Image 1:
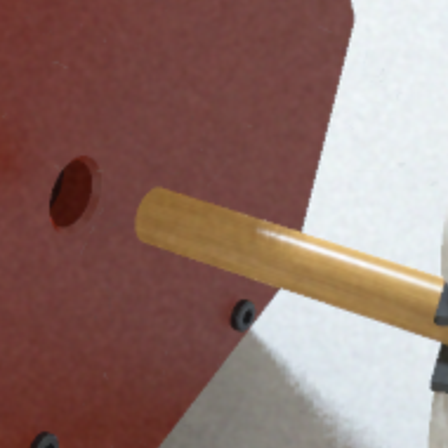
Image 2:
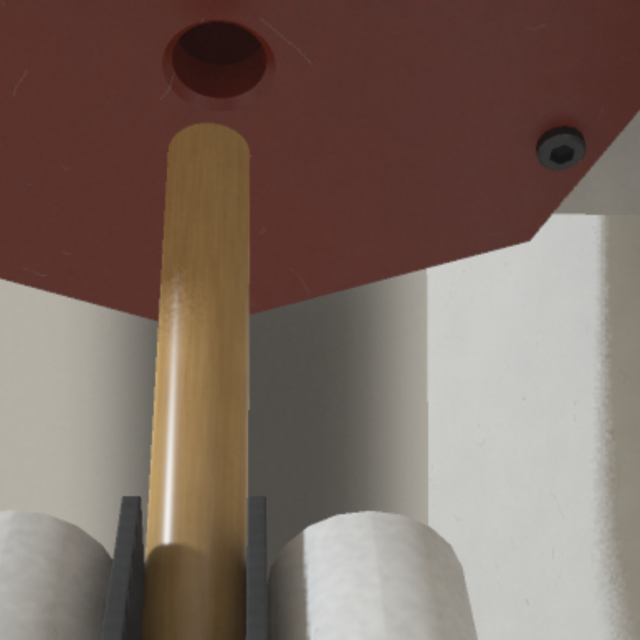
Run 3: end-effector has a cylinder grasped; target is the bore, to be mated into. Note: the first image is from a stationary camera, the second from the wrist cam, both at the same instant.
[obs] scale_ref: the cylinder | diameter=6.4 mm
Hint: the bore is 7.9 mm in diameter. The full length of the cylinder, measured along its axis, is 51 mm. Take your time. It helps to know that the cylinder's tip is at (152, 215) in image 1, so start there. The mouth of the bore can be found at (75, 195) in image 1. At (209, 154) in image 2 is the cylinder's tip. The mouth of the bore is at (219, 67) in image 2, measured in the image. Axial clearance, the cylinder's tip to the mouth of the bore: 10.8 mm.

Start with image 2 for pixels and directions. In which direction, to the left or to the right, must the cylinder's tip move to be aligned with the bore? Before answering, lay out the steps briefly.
Tip at (209, 154), bore at (219, 67)
Gap along the axis ≈ 10.8 mm
Pushed straight in, it lands at (211, 64)
Its miss has a component of 7.7 px to the left
Scale that way ≈ 12.1 px/mm
Offset = 7.7 / 12.1 = 0.6 mm
Final answer: right
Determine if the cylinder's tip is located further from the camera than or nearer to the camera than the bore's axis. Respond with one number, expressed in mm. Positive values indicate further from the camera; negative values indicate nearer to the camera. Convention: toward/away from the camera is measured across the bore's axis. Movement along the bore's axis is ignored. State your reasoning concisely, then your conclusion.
Image 2: tip at (209, 154), bore at (219, 67)
Image 1: tip at (152, 215), bore at (75, 195)
Let g be the gap along the axis, d the offset away from image 2's camera, and s the offset to the right in image 2
s ≈ -0.6 mm
In image 2 it looks 6.6 mm out along the axis: 0.63 g + 0.77 d = 6.6
In image 1 it looks 8.8 mm out along the axis: 0.82 g - 0.5 d + 0.29 s = 8.8
Solving: g = 10.8 mm, d = -0.3 mm
Final answer: -0.3
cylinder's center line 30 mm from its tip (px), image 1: (382, 290)
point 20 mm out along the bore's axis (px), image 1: (218, 243)
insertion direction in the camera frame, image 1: [-0.81, -0.29, 0.51]
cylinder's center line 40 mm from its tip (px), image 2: (195, 606)
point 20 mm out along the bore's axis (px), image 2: (215, 243)
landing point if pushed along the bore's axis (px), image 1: (77, 189)
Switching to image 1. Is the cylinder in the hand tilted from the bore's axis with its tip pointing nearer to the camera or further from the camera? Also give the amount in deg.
0 degrees
